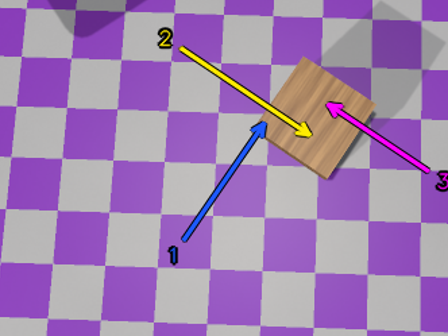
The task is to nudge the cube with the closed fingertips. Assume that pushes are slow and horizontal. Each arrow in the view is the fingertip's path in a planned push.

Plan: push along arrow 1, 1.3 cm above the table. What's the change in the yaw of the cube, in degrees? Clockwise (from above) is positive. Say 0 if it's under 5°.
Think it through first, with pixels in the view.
The push goes from (184, 239) to (263, 124).
In the view, it goes mostly up.
The center of mass is at (314, 121).
The push's line passes left of the center of mass.
Pushing up, left of the center of mass, turns it clockwise.
Answer: 24
